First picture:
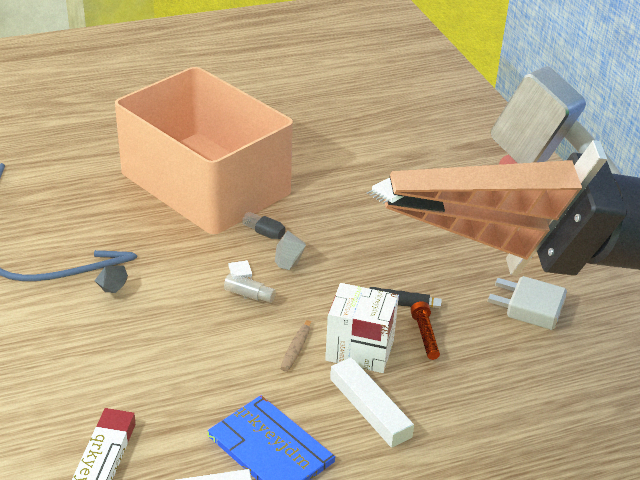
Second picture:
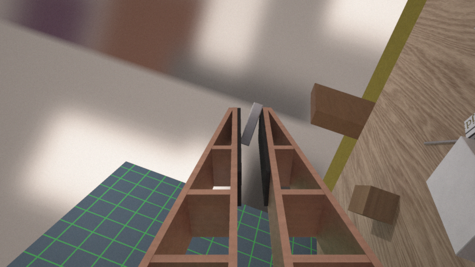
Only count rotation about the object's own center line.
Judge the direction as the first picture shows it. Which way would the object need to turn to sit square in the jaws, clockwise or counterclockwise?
clockwise
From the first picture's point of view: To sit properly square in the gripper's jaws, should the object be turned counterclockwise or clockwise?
clockwise
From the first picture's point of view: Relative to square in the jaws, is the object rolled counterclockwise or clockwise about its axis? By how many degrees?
19.2 deg counterclockwise
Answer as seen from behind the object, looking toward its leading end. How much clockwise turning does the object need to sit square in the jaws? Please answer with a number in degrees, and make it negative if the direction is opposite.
-19.2
